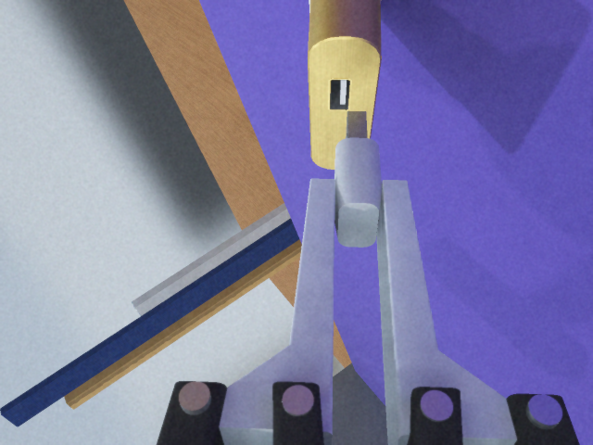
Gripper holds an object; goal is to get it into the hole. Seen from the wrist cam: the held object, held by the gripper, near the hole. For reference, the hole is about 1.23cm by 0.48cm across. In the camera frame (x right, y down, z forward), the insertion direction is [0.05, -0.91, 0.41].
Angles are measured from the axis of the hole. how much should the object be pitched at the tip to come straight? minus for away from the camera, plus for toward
+18.1°
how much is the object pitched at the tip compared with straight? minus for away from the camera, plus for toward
-18.1°
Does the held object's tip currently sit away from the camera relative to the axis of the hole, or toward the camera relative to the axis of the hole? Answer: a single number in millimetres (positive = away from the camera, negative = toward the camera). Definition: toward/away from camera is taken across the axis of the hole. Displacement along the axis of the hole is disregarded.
-1.2
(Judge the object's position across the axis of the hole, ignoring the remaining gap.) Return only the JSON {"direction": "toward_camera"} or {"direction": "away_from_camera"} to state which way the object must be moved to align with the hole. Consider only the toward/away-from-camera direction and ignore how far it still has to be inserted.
{"direction": "away_from_camera"}
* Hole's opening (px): (339, 95)
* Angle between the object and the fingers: 0.0 deg
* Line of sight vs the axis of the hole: 53.1 deg
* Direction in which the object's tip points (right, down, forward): [0.05, -0.74, 0.67]
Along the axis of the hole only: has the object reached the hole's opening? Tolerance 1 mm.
No
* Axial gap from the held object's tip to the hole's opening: 11.4 mm
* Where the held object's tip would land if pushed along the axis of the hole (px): (355, 92)
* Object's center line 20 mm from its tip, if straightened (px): (355, 205)
